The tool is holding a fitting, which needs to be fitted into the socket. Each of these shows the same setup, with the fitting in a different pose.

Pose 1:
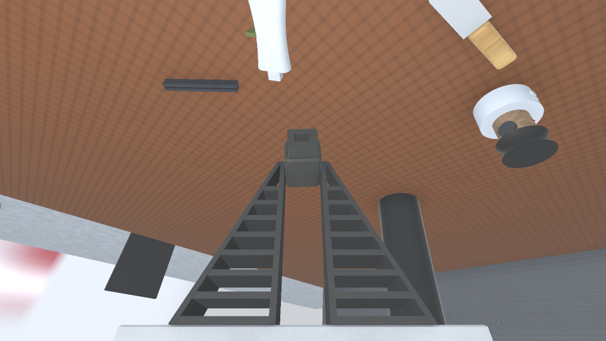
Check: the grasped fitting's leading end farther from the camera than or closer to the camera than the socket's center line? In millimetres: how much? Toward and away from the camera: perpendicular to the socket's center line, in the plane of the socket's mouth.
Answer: farther, 33 mm
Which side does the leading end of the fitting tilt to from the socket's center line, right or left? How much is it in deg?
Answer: right, 1.3°
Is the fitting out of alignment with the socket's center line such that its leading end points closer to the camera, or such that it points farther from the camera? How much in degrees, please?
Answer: farther, 1.8°
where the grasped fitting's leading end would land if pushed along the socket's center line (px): (277, 93)
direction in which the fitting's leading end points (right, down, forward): [0.02, 0.65, 0.76]

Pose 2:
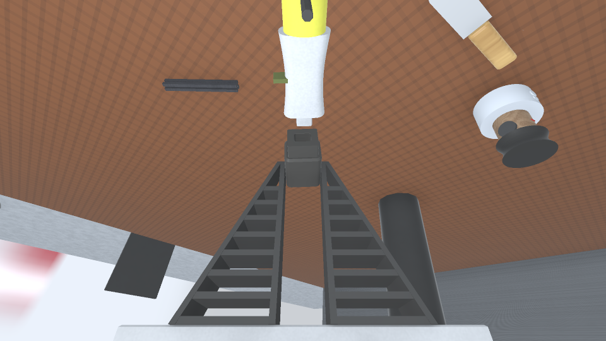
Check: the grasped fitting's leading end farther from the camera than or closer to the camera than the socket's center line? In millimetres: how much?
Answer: farther, 2 mm
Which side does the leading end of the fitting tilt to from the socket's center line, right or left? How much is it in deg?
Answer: left, 0.2°
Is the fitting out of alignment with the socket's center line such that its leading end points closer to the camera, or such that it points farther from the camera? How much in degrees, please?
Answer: farther, 2.8°
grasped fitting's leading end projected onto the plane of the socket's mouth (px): (304, 134)
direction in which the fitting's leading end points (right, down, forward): [0.00, 0.64, 0.77]

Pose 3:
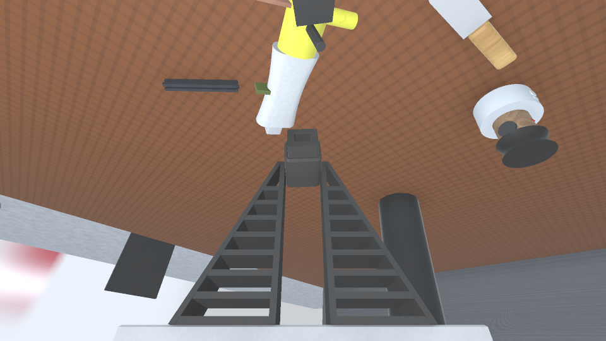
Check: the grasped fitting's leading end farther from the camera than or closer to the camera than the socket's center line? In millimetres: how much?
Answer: farther, 3 mm
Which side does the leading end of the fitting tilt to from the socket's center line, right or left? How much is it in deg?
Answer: left, 17.4°
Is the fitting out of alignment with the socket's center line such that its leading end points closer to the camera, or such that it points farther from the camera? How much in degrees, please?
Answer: farther, 3.9°
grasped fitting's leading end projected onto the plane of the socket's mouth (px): (272, 133)
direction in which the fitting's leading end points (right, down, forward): [-0.30, 0.61, 0.73]

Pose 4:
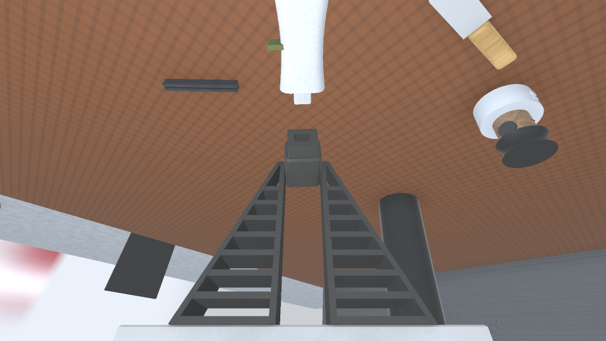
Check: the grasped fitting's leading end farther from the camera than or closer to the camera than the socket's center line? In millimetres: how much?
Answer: 0 mm
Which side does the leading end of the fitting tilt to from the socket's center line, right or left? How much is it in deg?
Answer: 0.0°
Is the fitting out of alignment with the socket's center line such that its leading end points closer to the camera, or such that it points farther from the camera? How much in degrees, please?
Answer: 0.0°
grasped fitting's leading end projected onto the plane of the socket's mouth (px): (302, 137)
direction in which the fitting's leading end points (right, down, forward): [0.00, 0.67, 0.74]

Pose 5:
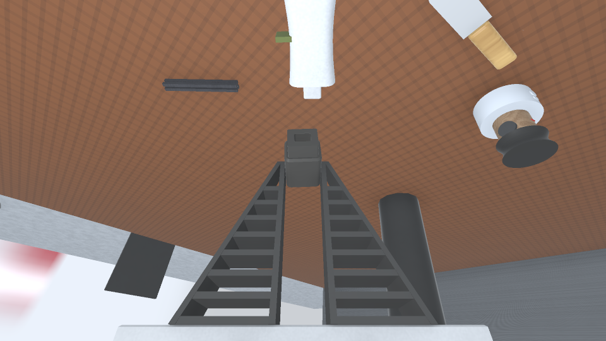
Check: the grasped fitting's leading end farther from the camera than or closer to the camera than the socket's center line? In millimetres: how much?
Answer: 0 mm
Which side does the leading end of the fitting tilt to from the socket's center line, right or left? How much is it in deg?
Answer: right, 2.7°
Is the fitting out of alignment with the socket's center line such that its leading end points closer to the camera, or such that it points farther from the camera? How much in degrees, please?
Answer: closer, 0.7°
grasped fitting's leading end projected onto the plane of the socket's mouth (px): (311, 137)
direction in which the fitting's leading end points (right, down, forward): [0.05, 0.68, 0.73]

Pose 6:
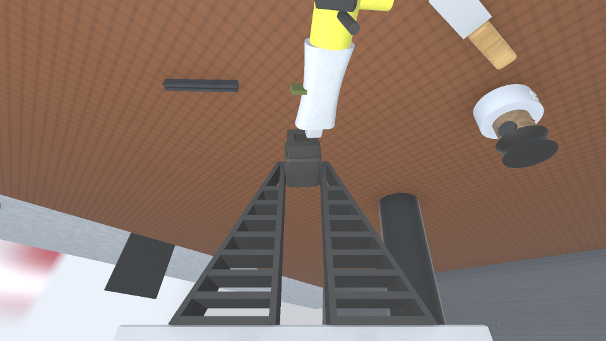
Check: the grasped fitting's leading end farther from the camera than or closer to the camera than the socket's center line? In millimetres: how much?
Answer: closer, 2 mm
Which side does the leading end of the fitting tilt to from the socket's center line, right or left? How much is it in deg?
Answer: left, 6.8°
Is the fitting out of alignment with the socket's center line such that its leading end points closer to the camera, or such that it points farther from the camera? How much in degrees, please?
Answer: closer, 0.7°
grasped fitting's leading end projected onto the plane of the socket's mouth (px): (312, 140)
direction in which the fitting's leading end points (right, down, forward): [-0.12, 0.68, 0.73]

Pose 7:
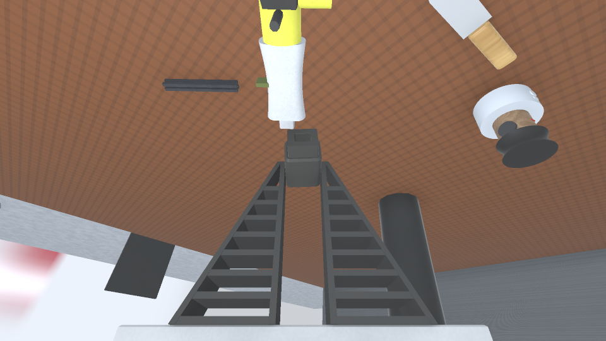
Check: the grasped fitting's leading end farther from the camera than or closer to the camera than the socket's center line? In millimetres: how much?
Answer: farther, 7 mm
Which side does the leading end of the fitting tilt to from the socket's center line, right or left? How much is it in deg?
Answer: 0.0°
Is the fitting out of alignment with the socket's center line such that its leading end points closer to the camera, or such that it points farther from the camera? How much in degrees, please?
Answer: 0.0°
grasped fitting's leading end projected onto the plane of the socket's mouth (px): (287, 126)
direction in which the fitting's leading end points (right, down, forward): [0.00, 0.67, 0.74]
